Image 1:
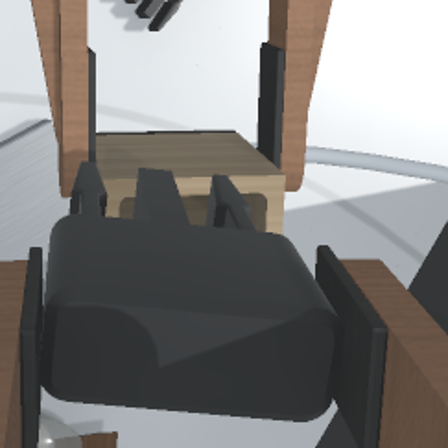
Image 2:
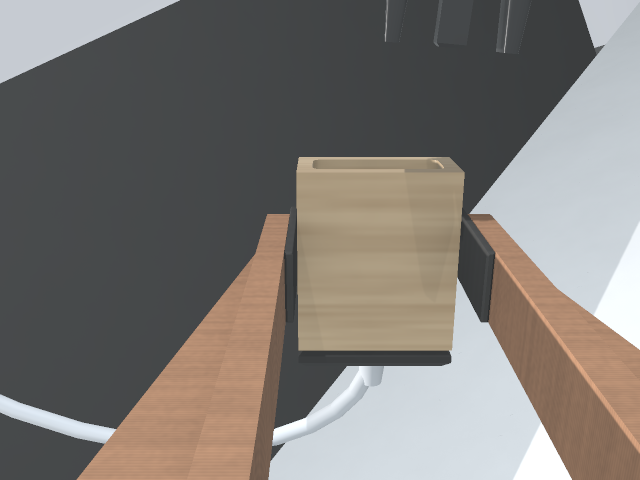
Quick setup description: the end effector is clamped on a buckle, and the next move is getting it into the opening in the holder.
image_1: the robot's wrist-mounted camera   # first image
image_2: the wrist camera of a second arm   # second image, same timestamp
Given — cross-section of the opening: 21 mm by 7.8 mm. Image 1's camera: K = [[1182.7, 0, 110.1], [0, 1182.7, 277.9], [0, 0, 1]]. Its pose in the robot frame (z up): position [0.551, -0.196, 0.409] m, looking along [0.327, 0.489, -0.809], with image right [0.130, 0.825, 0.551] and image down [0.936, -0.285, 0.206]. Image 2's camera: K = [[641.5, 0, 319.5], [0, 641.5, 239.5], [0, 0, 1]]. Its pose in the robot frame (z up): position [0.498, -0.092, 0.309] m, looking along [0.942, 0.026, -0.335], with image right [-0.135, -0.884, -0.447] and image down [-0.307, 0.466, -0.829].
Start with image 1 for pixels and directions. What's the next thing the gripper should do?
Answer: Swing the buckle's tail end 5.2° to the right, pivoting on its leading end. Twist it 6.0° anticlockwise, as seen from its tail end. Shift the buckle 8.9 mm to the right and 8.6 mm toward the bottom of the picture. Then push it straight in.

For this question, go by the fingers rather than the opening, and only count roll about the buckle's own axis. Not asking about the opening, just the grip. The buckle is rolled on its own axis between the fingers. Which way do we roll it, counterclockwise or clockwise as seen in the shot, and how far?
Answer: Counterclockwise, 6.0°

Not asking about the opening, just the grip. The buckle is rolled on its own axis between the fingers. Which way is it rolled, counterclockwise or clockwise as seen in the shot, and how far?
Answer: Clockwise, 6.0°
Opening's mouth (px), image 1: (193, 221)
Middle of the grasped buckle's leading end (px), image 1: (151, 196)
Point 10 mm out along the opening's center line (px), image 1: (207, 241)
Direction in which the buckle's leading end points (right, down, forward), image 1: [-0.03, -0.31, 0.95]
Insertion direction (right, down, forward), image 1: [-0.12, -0.31, 0.94]
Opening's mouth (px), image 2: (377, 164)
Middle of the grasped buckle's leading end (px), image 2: (448, 47)
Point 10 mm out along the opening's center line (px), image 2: (378, 101)
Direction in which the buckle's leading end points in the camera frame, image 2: [-0.09, 0.95, 0.31]
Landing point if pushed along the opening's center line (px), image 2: (441, 175)
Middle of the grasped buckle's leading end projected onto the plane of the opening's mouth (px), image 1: (131, 163)
